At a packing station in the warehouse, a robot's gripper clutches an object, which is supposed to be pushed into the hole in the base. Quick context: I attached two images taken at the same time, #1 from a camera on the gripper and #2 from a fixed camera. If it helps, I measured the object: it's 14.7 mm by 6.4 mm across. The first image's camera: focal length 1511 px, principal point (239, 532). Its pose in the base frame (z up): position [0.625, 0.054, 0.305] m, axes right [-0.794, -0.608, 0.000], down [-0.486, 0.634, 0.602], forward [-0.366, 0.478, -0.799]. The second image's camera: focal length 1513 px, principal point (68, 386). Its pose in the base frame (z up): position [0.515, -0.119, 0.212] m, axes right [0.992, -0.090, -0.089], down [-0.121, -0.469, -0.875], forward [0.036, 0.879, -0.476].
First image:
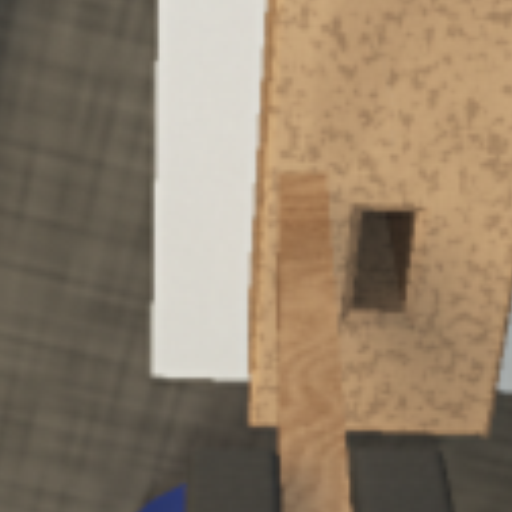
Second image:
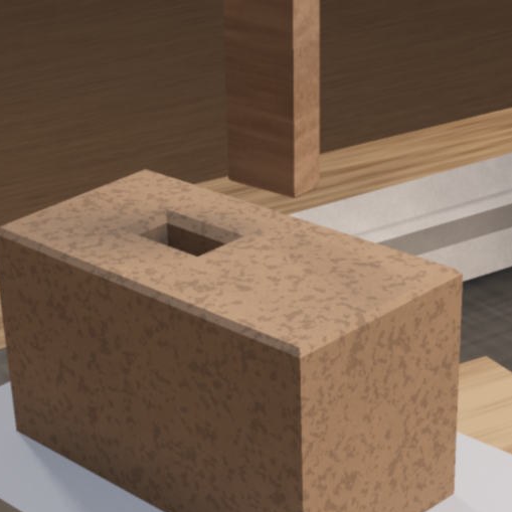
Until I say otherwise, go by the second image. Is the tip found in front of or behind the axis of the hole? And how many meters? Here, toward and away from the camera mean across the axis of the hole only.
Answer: behind, 0.002 m
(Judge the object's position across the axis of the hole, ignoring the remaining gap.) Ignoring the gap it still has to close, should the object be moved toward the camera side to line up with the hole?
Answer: Yes
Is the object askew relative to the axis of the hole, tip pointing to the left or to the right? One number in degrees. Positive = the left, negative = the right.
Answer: 0.7
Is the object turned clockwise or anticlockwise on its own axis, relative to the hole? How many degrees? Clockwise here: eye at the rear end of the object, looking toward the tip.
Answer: anticlockwise, 2.8°
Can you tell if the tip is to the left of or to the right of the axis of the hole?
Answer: right
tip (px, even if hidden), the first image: (301, 223)
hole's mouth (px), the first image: (383, 267)
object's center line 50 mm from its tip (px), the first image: (308, 422)
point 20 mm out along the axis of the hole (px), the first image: (395, 336)
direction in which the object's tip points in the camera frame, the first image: [0.02, -0.60, 0.80]
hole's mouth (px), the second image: (181, 232)
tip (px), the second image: (273, 184)
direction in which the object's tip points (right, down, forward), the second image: [0.08, 0.88, 0.47]
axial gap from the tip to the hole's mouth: 0.007 m
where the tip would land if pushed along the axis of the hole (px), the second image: (274, 222)
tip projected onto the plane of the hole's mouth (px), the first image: (299, 201)
